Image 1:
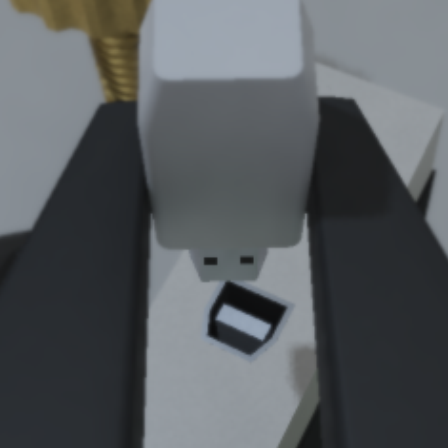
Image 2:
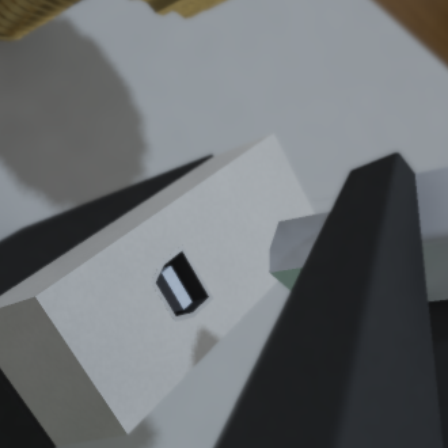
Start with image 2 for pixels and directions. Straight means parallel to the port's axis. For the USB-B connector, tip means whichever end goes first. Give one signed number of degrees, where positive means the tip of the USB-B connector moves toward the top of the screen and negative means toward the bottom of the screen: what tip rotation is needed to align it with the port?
-5
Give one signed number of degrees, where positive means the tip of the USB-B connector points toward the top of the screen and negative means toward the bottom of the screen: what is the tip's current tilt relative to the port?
5
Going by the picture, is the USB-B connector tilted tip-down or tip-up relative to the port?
tip-up
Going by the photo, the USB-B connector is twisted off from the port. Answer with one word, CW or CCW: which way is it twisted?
CCW
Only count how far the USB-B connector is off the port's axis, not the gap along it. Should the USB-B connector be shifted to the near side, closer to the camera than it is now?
No
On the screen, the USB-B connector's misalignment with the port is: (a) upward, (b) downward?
(b) downward
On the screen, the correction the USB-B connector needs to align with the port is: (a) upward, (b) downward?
(a) upward
